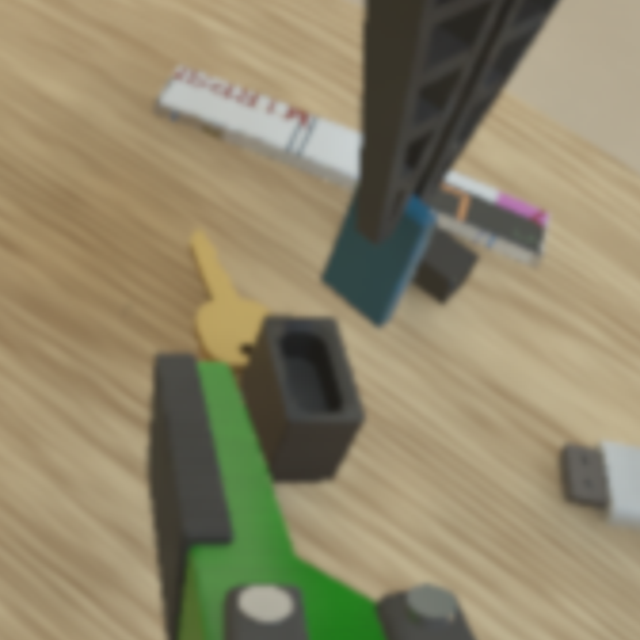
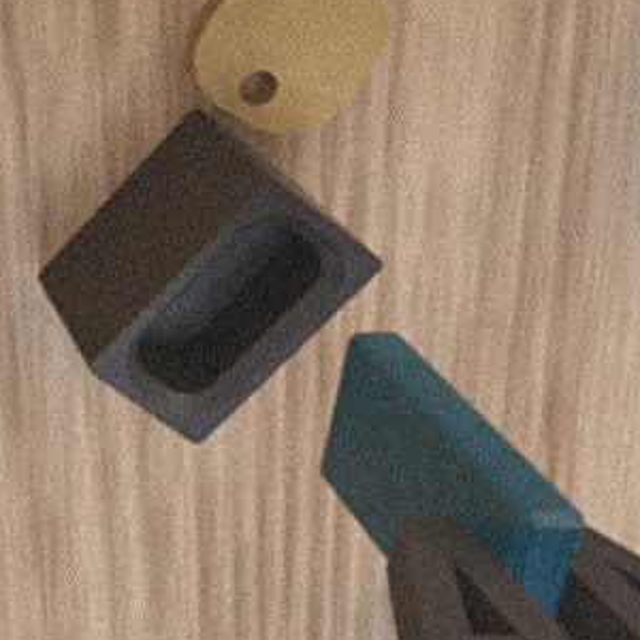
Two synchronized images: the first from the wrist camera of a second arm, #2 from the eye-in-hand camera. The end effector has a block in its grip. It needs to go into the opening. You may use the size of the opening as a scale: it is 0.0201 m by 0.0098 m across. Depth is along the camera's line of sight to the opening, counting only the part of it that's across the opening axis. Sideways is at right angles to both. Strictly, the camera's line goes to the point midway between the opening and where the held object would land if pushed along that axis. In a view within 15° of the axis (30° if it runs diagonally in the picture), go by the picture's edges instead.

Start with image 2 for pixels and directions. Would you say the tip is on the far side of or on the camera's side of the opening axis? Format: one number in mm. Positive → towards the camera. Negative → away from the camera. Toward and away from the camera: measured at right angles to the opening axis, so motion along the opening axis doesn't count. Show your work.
Image 2: tip at (355, 401), opening at (234, 317)
Image 1: tip at (353, 302), opening at (313, 366)
Let g be the gap along the axis, d the offset away from image 2's camera, and s the offset to the right in image 2
s ≈ 3.5 mm
In image 2 it looks 11.6 mm out along the axis: 0.59 g + 0.81 d - 0.02 s = 11.6
In image 1 it looks 2.0 mm across the axis (right is positive): 0.94 d - 0.33 s = 2.0
Solving: g = 15.2 mm, d = 3.4 mm
Answer: -3.4
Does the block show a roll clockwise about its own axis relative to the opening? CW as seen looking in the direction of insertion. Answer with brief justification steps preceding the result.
Across its tip, its midline runs from (338, 401) to (372, 401)
Matched to the opening, that would run from (343, 393) to (367, 410)
So it's rolled about 36° counterclockwise
Answer: No
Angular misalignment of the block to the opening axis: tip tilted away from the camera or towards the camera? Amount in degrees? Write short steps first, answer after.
Tip at (355, 401)
20 mm back along its center line: (480, 543)
If it were straight, that would be at (480, 543)
The difference has a component of 0.0 px away from the camera
At about 10.49 px/mm, that's 0.0 / 10.49 = 0.0 mm
Its back end leans asin(0.0 / 20) = 0° that way
Answer: 0°
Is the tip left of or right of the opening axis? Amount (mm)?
3.5 mm right
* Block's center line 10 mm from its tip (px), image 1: (370, 263)
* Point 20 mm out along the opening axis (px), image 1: (345, 294)
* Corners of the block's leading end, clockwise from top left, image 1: (322, 283), (332, 276), (385, 321), (375, 328)
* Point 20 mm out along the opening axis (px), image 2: (325, 430)
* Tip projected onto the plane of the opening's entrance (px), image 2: (283, 319)
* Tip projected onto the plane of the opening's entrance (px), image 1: (330, 355)
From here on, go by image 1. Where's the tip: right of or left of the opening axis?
Right
